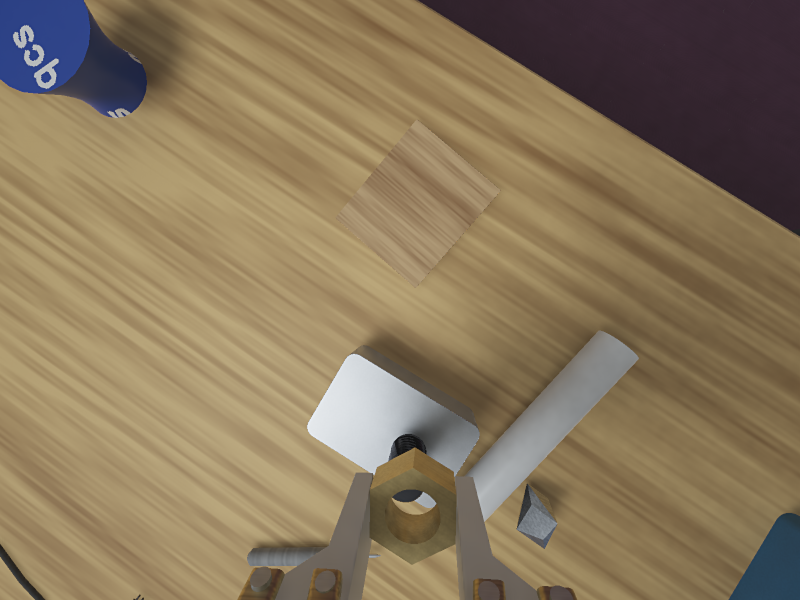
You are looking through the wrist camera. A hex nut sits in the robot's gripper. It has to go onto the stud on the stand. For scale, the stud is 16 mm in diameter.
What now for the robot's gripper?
Shift the hex nut 3.8 mm left and 5.2 mm away from the camera. Then slide it straight on.
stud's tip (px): (404, 483)
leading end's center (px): (414, 490)
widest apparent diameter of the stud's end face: 39 px
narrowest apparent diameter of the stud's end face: 37 px
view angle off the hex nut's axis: 30.6°
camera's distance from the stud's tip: 14.8 cm
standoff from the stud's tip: 12.5 mm
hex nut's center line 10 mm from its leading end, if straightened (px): (413, 509)
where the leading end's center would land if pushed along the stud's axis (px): (416, 471)
